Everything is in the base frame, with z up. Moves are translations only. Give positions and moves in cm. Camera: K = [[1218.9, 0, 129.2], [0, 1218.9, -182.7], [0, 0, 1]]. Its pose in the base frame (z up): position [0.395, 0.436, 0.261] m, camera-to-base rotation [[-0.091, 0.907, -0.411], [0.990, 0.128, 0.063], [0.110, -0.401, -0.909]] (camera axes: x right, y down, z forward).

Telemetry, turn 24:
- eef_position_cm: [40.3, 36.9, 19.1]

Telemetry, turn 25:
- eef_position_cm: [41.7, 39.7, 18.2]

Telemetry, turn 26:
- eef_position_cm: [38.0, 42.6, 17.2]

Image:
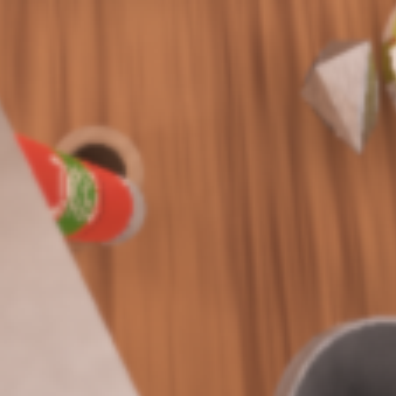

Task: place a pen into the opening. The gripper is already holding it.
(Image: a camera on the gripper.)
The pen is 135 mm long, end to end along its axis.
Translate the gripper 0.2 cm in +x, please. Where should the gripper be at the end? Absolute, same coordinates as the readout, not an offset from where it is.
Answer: [38.2, 42.6, 17.2]
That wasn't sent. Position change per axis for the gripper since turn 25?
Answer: [-3.7, 2.9, -1.0]
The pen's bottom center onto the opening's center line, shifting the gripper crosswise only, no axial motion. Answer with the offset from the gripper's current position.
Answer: [-0.6, -0.2, 0.0]
